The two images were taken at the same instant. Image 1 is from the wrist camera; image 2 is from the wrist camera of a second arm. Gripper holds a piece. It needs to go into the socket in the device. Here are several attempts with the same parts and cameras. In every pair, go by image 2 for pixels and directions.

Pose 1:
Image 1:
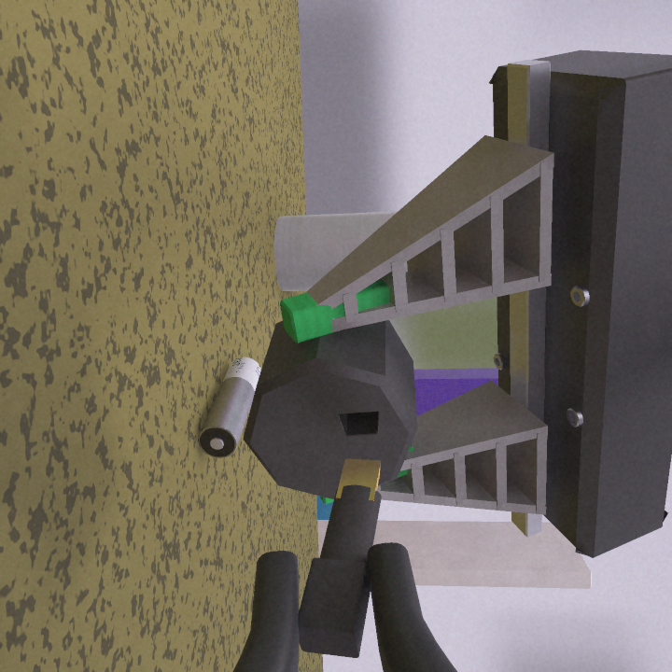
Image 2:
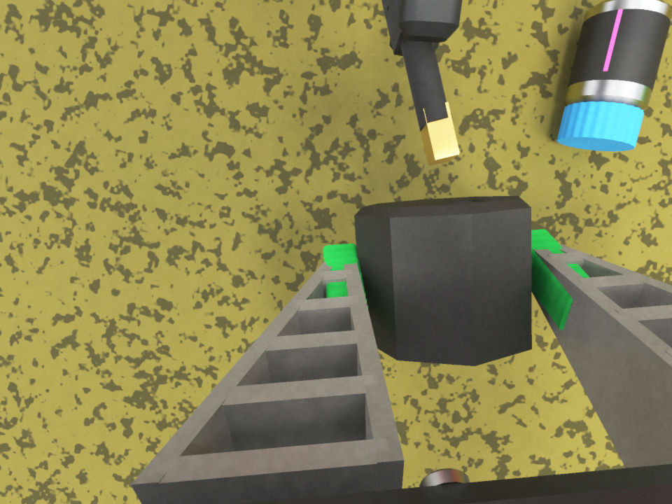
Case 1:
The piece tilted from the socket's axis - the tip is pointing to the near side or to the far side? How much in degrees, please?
near side, 6°

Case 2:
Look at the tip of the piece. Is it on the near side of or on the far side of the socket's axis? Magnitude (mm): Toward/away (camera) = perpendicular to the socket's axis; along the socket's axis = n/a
near side, 2.1 mm

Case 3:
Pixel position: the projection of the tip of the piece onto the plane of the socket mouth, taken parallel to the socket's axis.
[444, 202]

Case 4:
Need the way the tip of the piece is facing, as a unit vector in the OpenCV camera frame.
[0.22, 0.98, 0.00]

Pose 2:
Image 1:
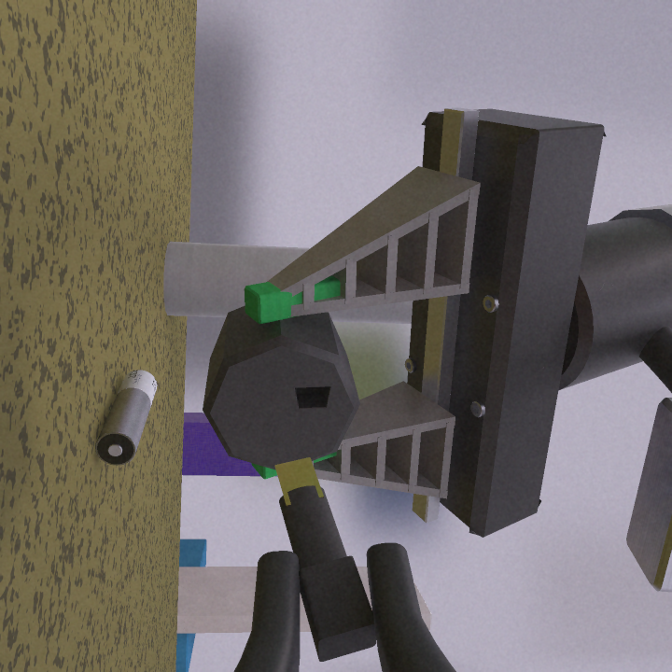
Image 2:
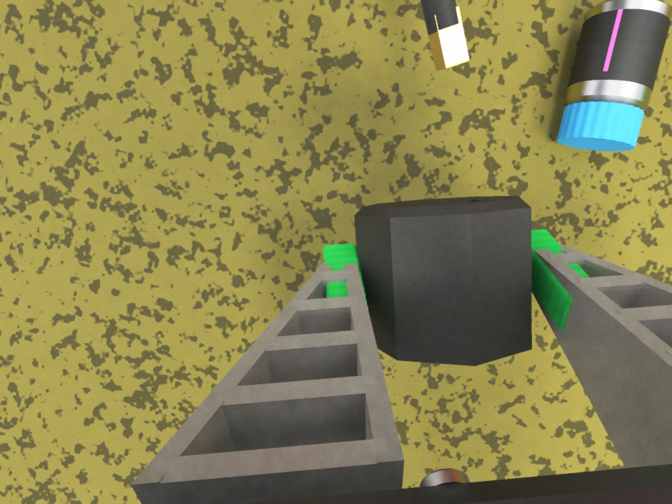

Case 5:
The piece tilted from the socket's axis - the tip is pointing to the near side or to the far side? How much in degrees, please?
far side, 15°

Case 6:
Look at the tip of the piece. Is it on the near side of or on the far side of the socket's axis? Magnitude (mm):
far side, 5.8 mm

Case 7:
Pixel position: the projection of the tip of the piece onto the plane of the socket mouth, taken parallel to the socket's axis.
[455, 200]

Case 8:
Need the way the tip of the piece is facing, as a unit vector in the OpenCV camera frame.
[0.31, 0.89, 0.34]
